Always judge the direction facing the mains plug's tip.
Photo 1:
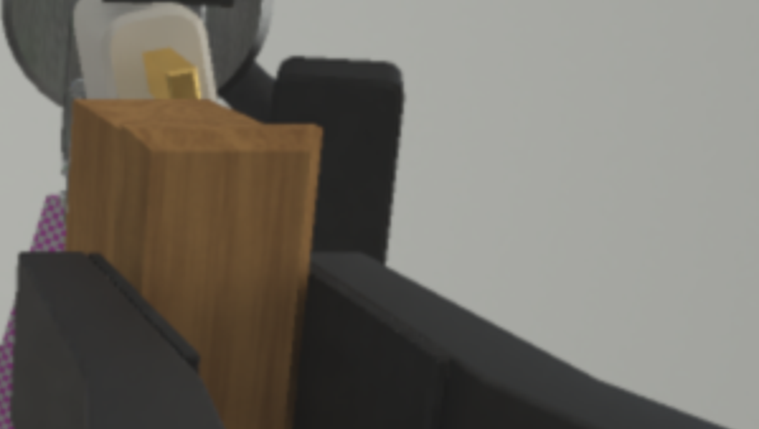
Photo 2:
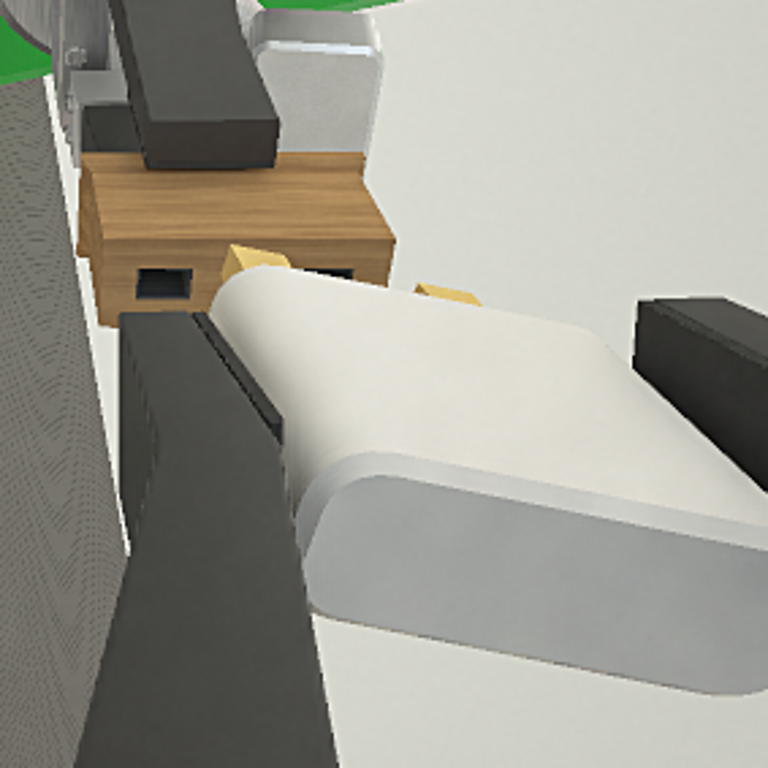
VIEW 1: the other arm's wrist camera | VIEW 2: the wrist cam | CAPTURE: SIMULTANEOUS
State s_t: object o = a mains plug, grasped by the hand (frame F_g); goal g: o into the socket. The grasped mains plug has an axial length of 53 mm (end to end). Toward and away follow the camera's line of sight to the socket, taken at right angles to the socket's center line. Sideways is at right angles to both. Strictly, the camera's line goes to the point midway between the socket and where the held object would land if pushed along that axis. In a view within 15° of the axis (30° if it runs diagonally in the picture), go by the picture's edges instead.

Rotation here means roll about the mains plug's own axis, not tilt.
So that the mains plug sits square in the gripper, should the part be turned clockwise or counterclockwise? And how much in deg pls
Clockwise, 13°
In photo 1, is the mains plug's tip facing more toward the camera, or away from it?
Toward
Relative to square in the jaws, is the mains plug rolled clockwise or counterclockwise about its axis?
Counterclockwise
